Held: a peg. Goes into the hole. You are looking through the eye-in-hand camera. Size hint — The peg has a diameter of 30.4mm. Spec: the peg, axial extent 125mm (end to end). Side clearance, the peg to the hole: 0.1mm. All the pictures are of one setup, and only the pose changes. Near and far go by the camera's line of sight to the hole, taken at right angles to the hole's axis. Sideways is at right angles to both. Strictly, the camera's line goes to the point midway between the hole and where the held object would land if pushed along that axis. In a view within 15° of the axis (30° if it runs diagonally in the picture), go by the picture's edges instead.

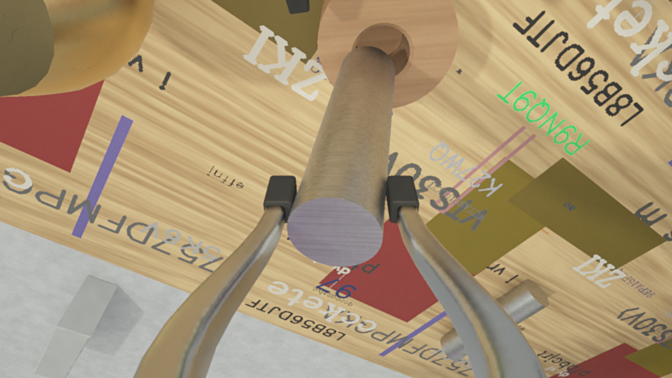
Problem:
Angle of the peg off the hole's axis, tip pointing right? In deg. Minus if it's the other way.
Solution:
7.3
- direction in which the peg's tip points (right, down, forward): [0.13, -0.63, 0.77]

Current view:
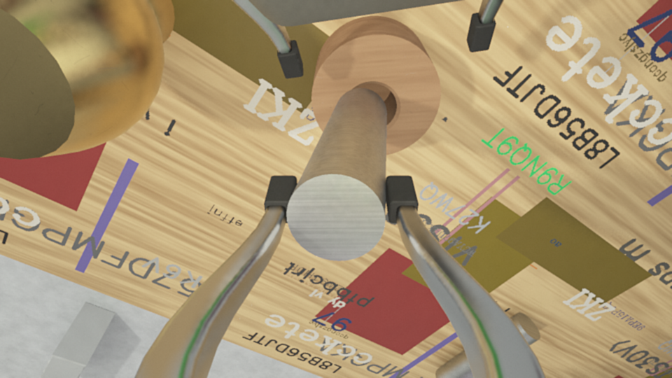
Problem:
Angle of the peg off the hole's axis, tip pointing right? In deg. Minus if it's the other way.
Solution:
4.4
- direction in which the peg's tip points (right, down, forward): [0.10, -0.43, 0.90]

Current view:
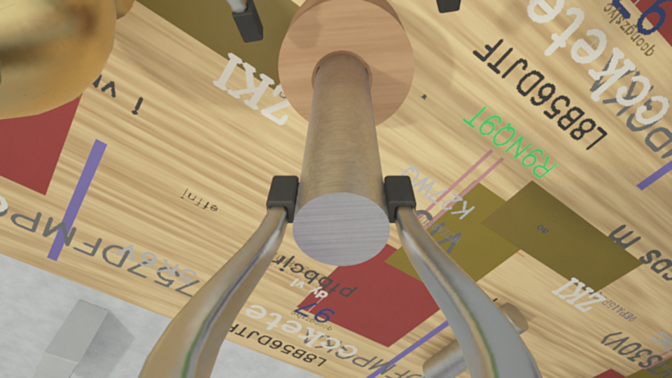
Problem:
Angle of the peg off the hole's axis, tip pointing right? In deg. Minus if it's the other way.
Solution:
0.0
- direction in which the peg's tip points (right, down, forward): [0.00, -0.59, 0.81]

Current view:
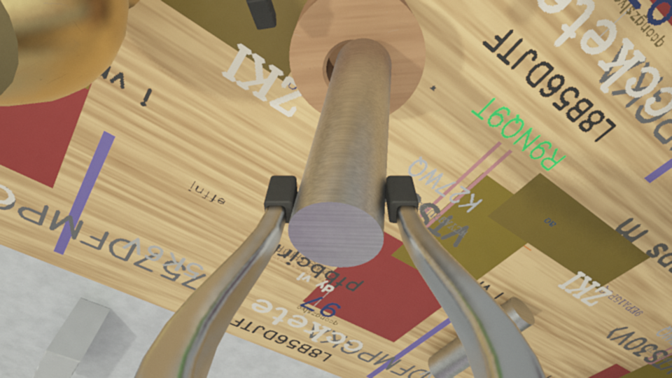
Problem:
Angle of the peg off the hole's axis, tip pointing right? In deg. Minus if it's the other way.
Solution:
6.9
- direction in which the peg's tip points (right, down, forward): [0.11, -0.66, 0.74]

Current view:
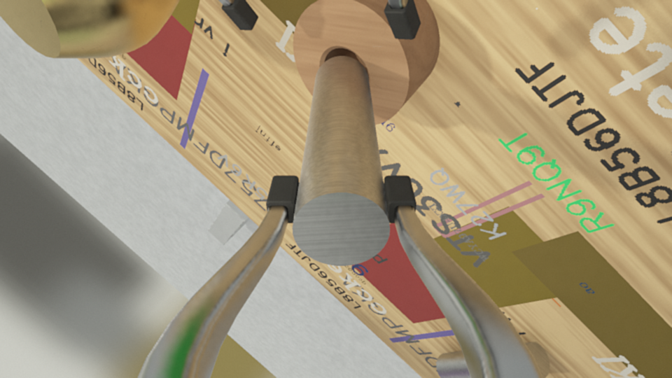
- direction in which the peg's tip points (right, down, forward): [0.00, -0.59, 0.81]

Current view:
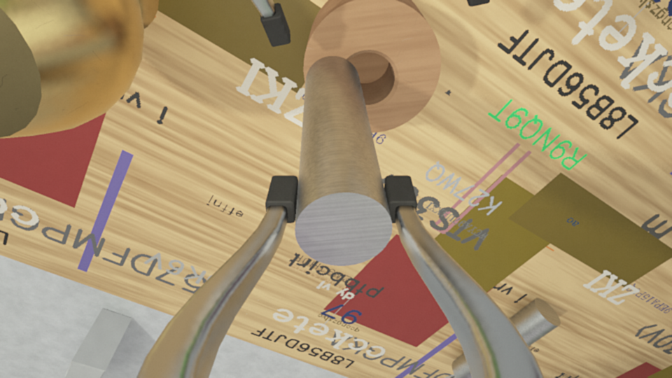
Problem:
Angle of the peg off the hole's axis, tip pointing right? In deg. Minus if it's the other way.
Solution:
-2.8
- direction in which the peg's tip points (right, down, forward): [-0.05, -0.59, 0.81]

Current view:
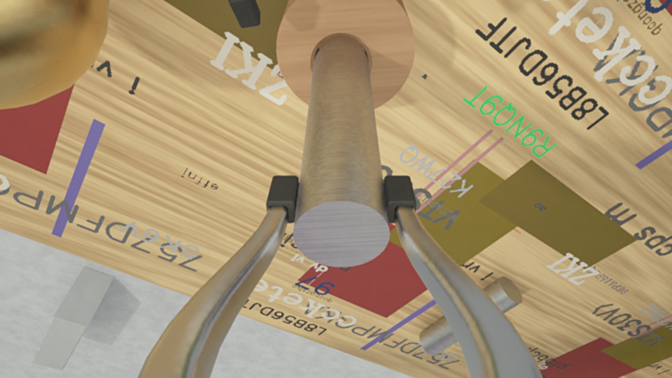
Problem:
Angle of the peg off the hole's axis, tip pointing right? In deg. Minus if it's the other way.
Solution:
-0.3
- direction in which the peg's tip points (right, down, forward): [0.00, -0.66, 0.76]

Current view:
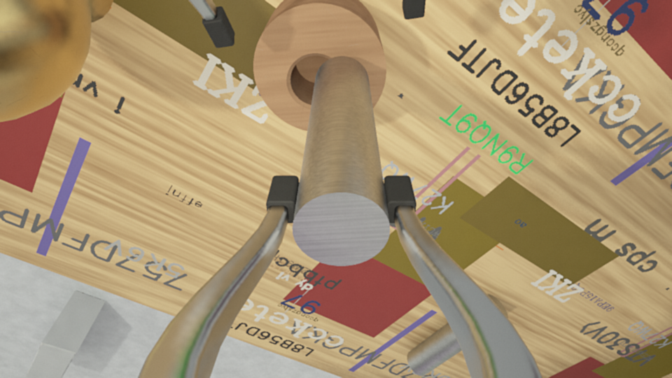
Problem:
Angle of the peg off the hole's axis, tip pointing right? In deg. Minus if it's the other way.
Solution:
0.5
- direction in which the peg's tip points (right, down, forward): [0.00, -0.59, 0.81]
